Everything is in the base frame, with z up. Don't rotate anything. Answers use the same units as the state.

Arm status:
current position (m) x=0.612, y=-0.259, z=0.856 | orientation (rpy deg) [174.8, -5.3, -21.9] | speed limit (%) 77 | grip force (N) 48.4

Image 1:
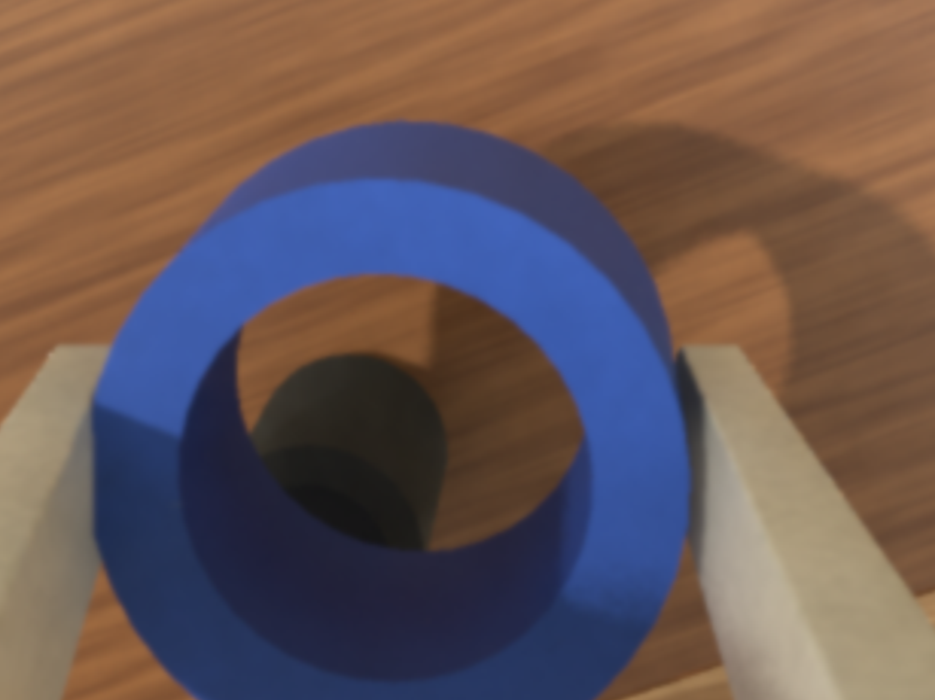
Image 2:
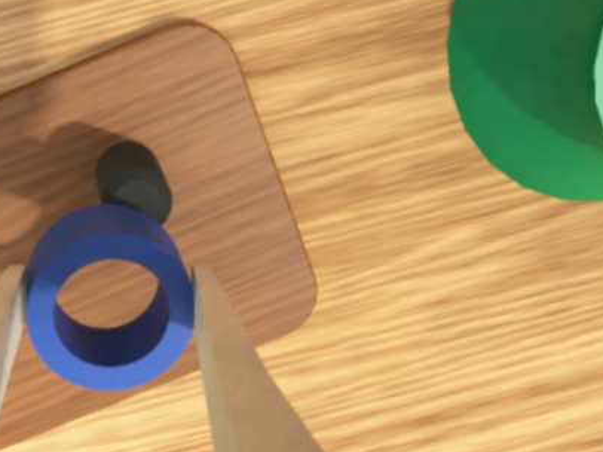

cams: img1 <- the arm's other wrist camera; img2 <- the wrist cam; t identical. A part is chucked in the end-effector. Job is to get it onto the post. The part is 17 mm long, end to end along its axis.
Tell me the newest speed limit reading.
77%
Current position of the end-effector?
x=0.612, y=-0.259, z=0.856
